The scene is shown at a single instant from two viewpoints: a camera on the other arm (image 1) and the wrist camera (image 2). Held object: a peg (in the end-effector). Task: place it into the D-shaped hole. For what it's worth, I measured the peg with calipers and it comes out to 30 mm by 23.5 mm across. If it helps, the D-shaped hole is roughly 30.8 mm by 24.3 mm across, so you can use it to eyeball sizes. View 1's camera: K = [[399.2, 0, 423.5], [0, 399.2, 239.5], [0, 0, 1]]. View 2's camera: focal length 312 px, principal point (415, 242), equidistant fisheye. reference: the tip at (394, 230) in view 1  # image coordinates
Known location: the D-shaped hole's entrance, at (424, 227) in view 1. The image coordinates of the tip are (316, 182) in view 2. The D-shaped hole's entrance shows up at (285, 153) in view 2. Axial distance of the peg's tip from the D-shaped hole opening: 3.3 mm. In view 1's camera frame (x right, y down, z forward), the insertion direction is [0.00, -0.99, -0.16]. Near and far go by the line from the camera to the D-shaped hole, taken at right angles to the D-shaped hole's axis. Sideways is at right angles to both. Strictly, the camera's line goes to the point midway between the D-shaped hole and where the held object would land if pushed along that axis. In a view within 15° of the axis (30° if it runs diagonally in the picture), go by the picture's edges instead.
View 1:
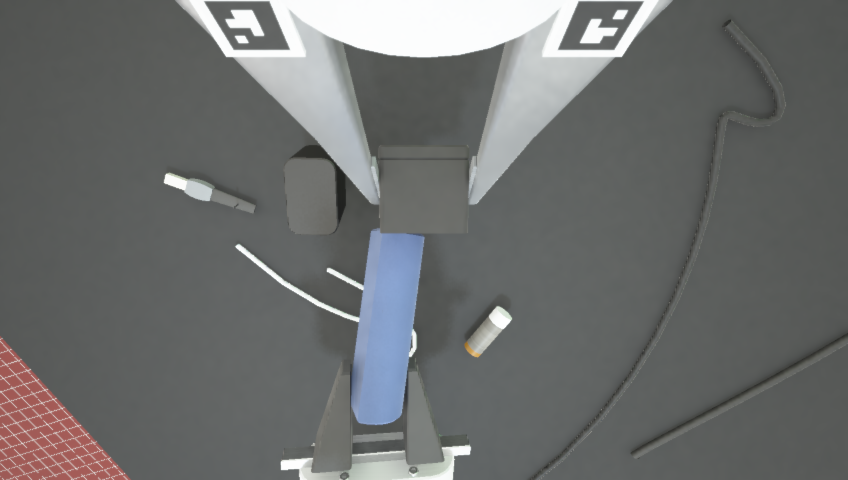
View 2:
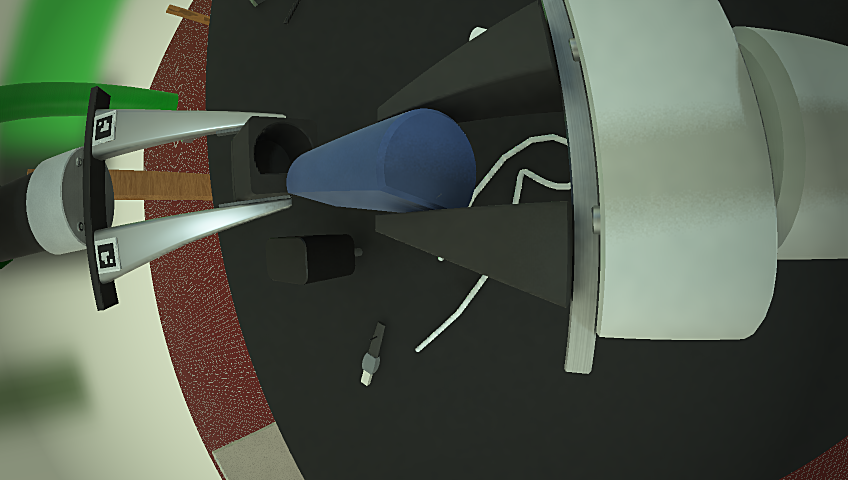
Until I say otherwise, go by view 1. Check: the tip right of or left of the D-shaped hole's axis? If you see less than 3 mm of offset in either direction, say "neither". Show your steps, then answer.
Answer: Tip at (394, 230), D-shaped hole at (424, 227)
Gap along the axis ≈ 3.3 mm
Pushed straight in, it lands at (393, 223)
Its miss has a component of 30.0 px left
Scale that way ≈ 2.15 px/mm
Offset = 30.0 / 2.15 = 14.0 mm
=> left

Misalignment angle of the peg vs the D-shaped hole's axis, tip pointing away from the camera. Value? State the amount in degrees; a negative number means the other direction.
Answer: +11

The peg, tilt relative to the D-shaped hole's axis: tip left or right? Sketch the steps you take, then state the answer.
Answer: Tip at (394, 230)
50 mm back along its center line: (380, 334)
If it were straight, that would be at (395, 329)
The difference has a component of 13.9 px left
At about 2.04 px/mm, that's 13.9 / 2.04 = 6.8 mm
Its tail end leans asin(6.8 / 50) = 8° that way, so its tip points right
=> right

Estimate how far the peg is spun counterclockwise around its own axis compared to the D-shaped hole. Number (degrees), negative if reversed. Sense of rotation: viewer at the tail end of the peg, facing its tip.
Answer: -19

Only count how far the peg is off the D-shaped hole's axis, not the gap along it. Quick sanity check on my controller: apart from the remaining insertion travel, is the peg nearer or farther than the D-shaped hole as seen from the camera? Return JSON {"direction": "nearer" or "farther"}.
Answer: {"direction": "farther"}

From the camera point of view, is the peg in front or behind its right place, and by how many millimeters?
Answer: Behind, 14.1 mm
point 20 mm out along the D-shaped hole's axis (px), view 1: (424, 271)
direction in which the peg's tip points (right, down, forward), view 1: [0.13, -0.99, 0.03]
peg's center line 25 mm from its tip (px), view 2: (335, 179)
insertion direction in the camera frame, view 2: [-0.73, 0.02, 0.69]
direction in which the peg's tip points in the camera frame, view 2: [-0.59, -0.14, 0.80]
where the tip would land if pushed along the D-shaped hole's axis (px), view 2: (313, 183)

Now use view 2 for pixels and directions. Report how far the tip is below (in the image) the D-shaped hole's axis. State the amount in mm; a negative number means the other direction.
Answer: +18.6

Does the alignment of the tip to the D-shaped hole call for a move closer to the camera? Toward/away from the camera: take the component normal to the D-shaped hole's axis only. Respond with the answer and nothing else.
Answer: yes

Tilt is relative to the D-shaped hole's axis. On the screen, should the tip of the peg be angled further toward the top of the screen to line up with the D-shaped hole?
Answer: No

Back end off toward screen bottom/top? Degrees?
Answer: Toward screen bottom, 2°
